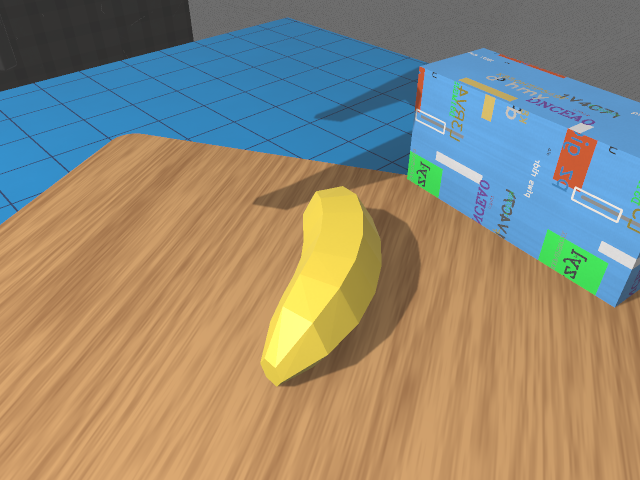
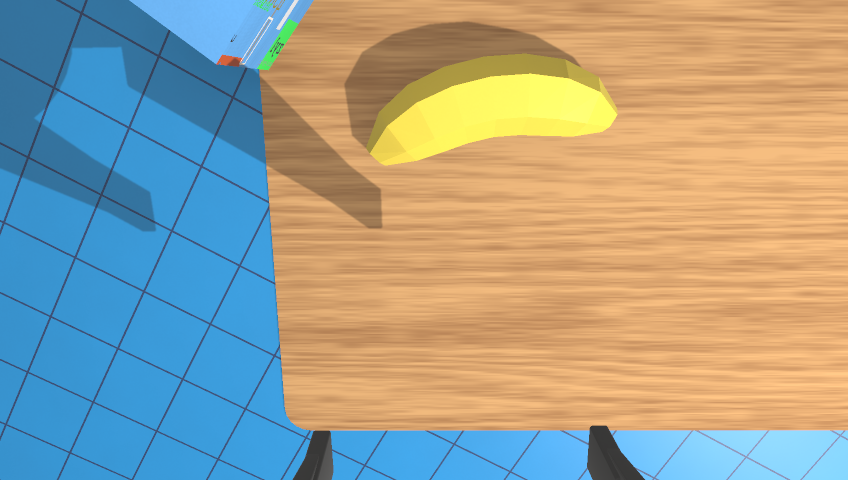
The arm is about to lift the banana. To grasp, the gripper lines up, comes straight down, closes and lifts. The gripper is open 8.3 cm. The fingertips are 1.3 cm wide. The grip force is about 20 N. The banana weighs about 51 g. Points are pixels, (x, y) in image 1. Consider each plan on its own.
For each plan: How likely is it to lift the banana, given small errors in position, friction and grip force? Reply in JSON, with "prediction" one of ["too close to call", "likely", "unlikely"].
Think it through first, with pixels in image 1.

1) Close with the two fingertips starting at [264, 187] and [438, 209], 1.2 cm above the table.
Way in: clear.
The fingers overlap it by 1.0 cm from their tips.
They meet a corner or a slope.
That's too steep for friction to hold.
Answer: {"prediction": "unlikely"}

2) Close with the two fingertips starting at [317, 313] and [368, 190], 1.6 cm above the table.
Way in: a finger hits the banana at [332, 298].
Answer: {"prediction": "unlikely"}

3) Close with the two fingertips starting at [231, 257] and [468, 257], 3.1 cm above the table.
Way in: clear.
Between the pads: nothing. They close 0.3 cm short of it.
Answer: {"prediction": "unlikely"}

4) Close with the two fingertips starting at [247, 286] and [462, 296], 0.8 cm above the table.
Way in: clear.
The fingers overlap it by 2.0 cm from their tips.
Width at the pads: 3.3 cm
Once gripped, the pads press on it head-on.
Weight: about 51 g
Center of mass: [331, 262], 1.3 cm horizontally from the middle of where it's gripped
The pads can hold that.
Answer: {"prediction": "likely"}
